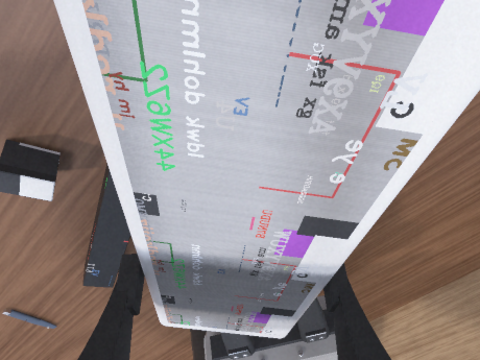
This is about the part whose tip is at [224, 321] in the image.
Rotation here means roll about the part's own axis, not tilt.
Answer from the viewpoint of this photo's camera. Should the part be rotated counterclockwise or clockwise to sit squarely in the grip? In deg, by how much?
6 degrees counterclockwise
